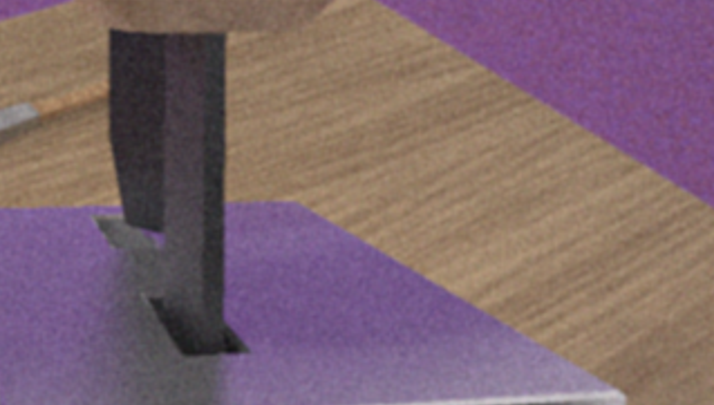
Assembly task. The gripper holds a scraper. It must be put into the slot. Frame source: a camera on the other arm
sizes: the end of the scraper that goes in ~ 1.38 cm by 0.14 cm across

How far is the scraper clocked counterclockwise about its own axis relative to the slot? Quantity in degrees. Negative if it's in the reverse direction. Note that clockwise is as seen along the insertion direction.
15.1

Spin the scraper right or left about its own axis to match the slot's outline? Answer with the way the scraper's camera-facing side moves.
left

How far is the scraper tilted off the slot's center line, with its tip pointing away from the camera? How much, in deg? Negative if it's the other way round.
-3.4

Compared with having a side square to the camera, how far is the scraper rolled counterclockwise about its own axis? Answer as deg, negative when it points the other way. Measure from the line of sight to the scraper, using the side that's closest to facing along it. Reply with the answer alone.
24.1

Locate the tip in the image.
(145, 228)

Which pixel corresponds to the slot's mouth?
(123, 229)

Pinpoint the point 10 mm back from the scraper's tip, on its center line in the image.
(144, 119)

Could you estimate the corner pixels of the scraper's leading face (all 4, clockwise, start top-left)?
(125, 224), (131, 224), (166, 233), (159, 234)

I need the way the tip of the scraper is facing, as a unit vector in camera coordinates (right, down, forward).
[0.01, 1.00, -0.02]

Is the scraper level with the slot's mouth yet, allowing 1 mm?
yes

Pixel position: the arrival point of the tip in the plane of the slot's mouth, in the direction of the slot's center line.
(145, 233)
